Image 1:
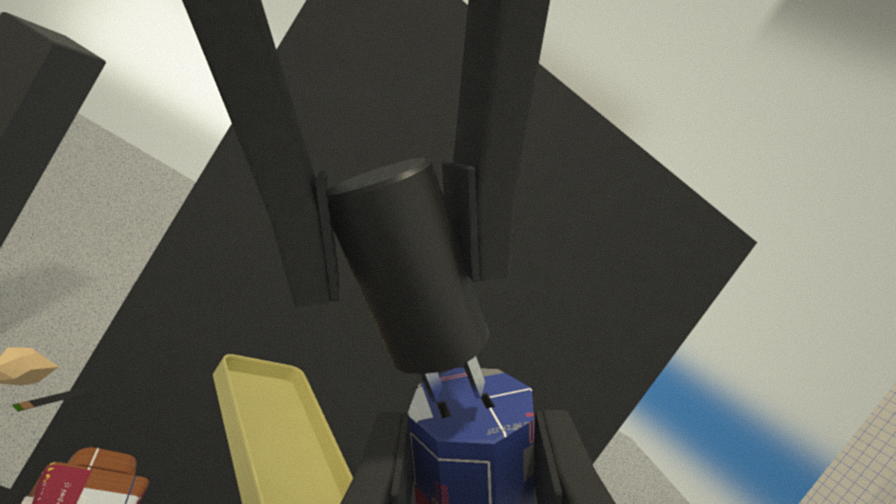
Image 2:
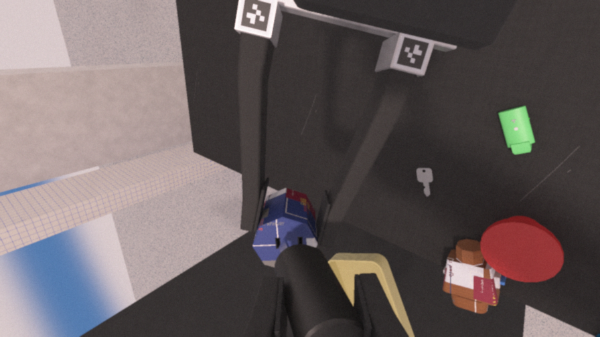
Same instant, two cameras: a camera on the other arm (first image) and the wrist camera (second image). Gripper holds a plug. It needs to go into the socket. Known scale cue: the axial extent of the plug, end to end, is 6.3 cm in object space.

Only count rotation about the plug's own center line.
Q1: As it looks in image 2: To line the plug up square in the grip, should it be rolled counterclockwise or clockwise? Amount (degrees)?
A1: Counterclockwise, 30°
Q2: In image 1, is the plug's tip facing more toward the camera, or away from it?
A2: Away
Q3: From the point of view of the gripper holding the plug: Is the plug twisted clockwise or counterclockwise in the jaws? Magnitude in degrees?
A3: Clockwise, 30°
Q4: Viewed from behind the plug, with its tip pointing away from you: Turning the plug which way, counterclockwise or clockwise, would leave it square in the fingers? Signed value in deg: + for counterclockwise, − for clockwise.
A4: 30
